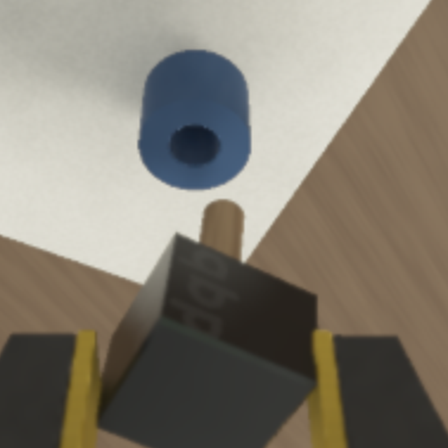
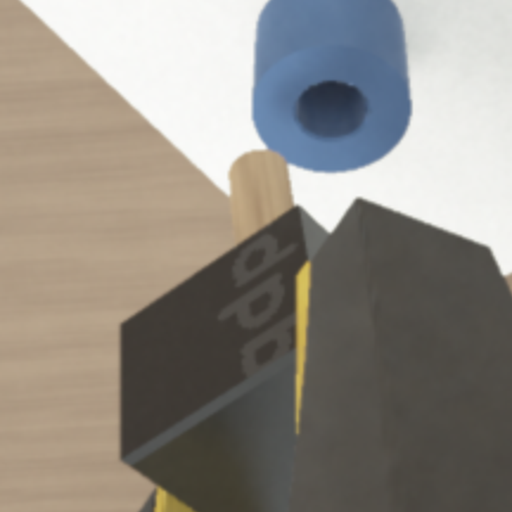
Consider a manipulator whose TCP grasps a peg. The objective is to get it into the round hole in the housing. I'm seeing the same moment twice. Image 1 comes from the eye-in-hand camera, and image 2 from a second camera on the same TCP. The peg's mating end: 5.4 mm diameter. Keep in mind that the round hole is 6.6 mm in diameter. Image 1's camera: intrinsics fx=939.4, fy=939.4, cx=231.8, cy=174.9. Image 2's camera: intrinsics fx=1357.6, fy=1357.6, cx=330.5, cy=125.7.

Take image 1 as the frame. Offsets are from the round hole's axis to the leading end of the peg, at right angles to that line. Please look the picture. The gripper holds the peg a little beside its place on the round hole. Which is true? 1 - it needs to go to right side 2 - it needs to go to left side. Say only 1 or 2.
2
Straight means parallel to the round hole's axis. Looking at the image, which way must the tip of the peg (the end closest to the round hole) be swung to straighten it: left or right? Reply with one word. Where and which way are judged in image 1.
left
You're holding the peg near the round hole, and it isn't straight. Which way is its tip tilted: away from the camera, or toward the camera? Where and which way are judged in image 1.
away
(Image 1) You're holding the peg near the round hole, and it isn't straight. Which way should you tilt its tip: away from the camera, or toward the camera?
toward
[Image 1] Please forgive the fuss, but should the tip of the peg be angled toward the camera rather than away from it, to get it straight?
Yes
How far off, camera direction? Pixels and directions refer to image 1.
5.4 mm too far from the camera.
